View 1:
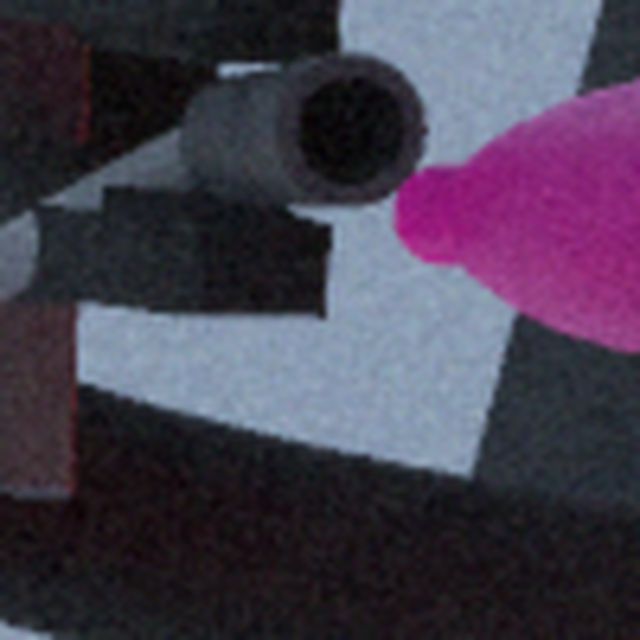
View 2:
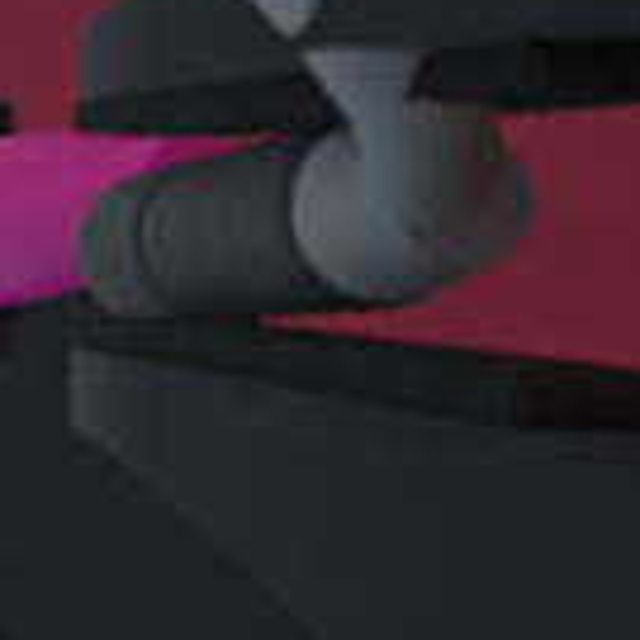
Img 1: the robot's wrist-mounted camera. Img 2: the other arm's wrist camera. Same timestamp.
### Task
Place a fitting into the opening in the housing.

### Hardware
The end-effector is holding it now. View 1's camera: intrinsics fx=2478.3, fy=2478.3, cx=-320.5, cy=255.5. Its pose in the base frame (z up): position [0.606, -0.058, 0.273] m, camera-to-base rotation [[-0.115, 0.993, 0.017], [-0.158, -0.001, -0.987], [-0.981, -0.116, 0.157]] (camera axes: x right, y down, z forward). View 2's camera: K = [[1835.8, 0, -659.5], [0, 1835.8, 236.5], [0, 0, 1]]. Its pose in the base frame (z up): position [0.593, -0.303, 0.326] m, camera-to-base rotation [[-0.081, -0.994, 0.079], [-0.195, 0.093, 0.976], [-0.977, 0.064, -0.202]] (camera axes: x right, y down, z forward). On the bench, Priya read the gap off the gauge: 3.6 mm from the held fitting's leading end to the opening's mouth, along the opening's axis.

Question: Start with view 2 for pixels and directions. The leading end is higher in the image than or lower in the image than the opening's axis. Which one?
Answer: higher
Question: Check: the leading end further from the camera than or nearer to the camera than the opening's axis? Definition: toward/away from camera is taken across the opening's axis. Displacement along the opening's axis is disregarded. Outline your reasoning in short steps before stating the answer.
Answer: View 2: leading end at (194, 175), opening at (152, 248)
View 1: leading end at (441, 214), opening at (350, 130)
Let g be the gap along the axis, d the offset away from view 2's camera, and s the offset downward in view 2
s ≈ -3.8 mm
In view 2 it looks -3.1 mm out along the axis: 0.41 g - 0.91 d - 0.04 s = -3.1
In view 1 it looks 4.6 mm out along the axis: 0.3 g + 0.9 d + 0.31 s = 4.6
Solving: g = 3.6 mm, d = 5.2 mm
Answer: further
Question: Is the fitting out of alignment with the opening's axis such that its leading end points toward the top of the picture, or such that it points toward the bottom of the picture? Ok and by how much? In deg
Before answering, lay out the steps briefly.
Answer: Leading end at (194, 175)
30 mm back along its center line: (14, 219)
If it were straight, that would be at (14, 219)
The difference has a component of 0.0 px toward the top of the picture
At about 13.02 px/mm, that's 0.0 / 13.02 = 0.0 mm
Its back end leans asin(0.0 / 30) = 0° that way
Answer: 0°
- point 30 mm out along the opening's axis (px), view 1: (550, 111)
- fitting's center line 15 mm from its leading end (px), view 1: (542, 215)
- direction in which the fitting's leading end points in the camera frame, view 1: [-0.04, -0.02, 1.00]
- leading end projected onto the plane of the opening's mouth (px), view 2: (223, 168)
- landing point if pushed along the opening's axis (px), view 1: (420, 213)
